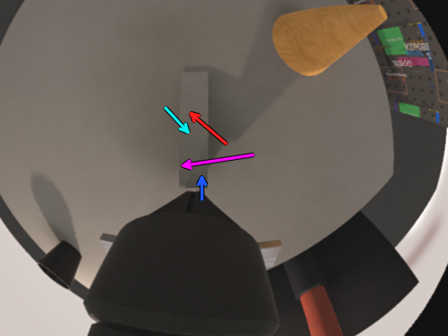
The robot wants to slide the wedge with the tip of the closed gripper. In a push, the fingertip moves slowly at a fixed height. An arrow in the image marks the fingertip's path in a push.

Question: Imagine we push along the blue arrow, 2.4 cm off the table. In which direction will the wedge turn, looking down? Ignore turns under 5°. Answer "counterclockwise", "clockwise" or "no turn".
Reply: no turn
